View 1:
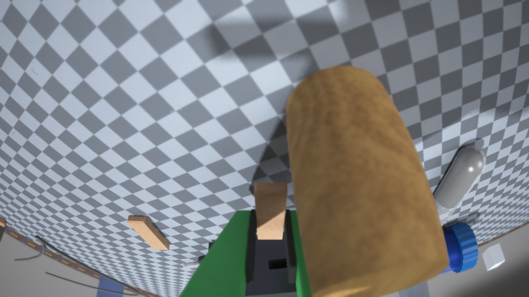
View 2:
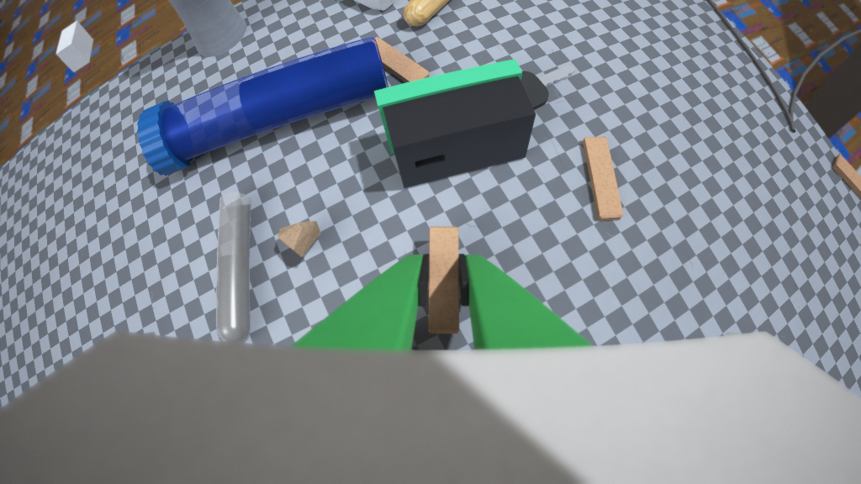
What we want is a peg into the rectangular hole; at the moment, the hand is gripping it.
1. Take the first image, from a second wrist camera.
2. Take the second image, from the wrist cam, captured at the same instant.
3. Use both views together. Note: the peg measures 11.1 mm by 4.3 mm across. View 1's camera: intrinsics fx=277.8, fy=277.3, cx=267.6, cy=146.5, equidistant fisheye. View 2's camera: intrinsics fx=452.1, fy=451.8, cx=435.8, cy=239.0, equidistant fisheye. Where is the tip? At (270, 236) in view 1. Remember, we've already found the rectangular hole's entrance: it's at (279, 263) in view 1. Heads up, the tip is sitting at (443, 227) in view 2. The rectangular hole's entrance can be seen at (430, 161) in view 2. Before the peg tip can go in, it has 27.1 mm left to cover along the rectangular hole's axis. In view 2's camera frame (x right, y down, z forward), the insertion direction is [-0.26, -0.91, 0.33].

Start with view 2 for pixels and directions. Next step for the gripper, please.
Tilt the peg's tail end 15° right, pivoting on its tip. Shift the peg 2.3 mm right and 4.9 mm toward the camera. Then slide it straight in.
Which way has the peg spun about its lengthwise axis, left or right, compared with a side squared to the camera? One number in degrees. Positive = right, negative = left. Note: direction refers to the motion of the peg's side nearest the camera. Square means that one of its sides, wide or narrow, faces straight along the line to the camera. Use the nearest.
0
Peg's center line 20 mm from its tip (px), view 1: (270, 215)
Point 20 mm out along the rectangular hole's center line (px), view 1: (270, 251)
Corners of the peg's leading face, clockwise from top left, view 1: (258, 232), (281, 232), (281, 239), (258, 239)
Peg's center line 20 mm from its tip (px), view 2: (444, 278)
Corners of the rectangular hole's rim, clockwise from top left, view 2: (414, 161), (444, 153), (445, 160), (416, 168)
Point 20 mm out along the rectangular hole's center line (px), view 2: (443, 205)
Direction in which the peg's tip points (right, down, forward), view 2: [0.00, -0.95, 0.32]
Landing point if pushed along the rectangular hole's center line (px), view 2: (426, 168)
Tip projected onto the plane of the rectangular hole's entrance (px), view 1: (282, 254)
